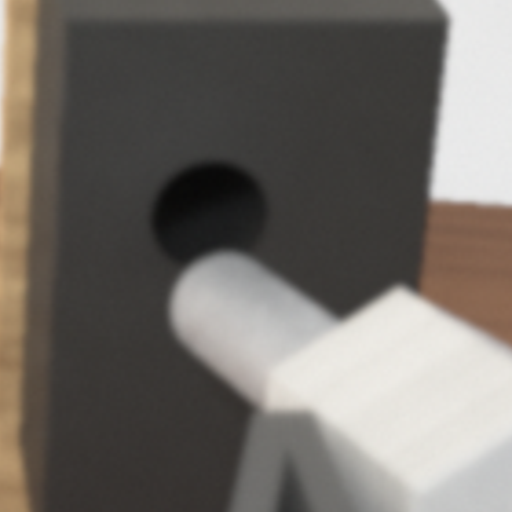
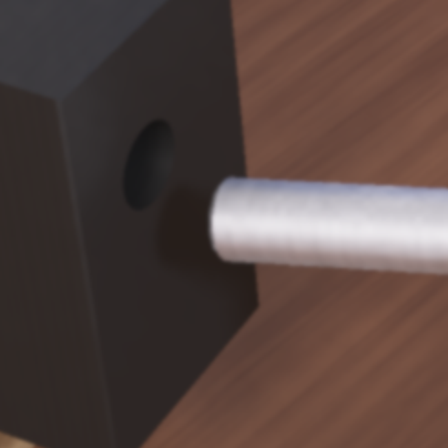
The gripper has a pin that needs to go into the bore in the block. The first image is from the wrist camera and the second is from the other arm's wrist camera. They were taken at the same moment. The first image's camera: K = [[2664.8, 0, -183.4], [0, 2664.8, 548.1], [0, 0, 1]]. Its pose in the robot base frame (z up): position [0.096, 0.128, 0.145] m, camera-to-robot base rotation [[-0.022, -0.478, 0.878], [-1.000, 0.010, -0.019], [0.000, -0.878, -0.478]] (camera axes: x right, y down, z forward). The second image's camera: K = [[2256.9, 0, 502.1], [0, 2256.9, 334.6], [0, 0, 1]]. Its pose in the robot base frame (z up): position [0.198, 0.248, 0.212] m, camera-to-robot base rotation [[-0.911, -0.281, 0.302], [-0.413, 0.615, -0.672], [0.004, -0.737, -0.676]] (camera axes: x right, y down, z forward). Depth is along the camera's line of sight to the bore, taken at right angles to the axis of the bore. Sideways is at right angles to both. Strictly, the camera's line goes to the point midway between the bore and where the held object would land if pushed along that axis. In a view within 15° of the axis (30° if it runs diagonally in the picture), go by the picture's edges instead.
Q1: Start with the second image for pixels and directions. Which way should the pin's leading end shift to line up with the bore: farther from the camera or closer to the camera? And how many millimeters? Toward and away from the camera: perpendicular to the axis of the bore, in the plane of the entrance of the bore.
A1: closer, 3.1 mm
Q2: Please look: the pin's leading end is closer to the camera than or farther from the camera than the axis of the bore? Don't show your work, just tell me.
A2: farther
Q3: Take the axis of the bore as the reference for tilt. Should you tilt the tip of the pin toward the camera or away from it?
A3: away
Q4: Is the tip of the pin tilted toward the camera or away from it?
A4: toward
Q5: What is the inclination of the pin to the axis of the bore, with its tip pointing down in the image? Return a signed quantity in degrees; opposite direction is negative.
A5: +14
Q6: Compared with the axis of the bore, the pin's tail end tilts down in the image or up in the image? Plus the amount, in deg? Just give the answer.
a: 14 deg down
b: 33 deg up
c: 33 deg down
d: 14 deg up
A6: d
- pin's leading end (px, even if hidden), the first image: (219, 303)
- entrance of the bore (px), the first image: (209, 216)
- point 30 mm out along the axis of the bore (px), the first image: (260, 360)
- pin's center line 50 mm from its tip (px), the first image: (476, 502)
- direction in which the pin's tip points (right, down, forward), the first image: [-0.21, -0.35, 0.91]
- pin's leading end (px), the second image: (222, 218)
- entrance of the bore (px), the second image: (149, 164)
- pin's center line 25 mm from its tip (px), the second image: (444, 231)
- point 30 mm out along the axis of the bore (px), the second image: (396, 243)
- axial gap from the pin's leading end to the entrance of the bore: 8.7 mm
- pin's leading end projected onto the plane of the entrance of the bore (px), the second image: (153, 196)
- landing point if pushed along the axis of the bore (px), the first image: (206, 263)
